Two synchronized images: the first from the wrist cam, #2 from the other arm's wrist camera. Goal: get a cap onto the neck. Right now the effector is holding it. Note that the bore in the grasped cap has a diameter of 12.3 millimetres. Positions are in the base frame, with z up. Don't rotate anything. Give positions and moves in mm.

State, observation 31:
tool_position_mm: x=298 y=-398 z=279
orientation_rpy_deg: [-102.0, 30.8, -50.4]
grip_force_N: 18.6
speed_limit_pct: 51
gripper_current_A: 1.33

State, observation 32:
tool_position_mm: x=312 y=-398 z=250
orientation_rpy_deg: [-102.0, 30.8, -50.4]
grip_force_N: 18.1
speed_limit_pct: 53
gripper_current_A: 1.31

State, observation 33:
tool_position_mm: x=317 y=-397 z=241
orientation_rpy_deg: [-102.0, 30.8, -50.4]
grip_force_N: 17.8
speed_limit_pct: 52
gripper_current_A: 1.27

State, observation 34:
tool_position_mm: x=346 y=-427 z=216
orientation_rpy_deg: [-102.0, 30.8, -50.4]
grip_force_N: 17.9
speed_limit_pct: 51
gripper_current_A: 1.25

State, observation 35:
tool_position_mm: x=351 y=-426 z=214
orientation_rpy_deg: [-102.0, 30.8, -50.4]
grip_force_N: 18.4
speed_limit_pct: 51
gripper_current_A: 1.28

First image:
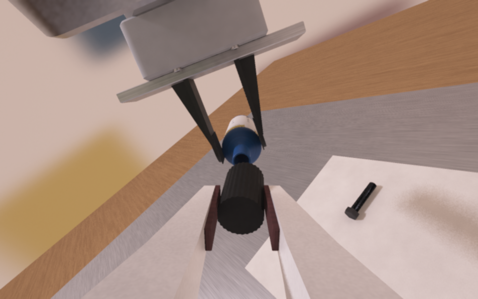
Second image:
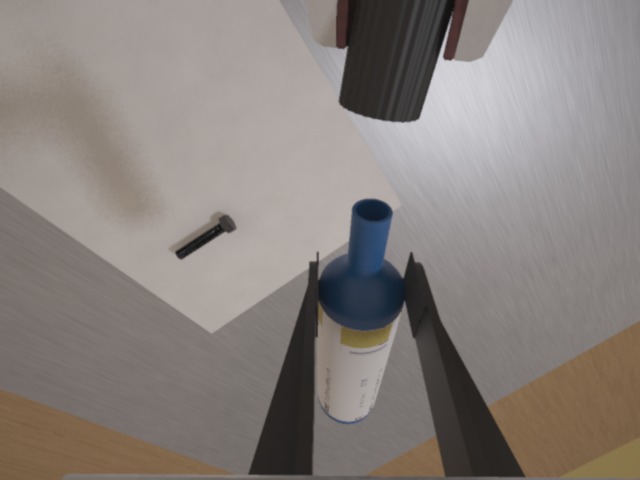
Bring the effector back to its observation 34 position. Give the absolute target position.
x=346 y=-427 z=216

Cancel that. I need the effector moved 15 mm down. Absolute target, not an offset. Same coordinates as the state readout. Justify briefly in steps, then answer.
Now at x=351 y=-426 z=214
Move by x=0 y=0 z=-15
x: 351 + 0 = 351
y: -426 + 0 = -426
z: 214 - 15 = 199
Answer: x=351 y=-426 z=199
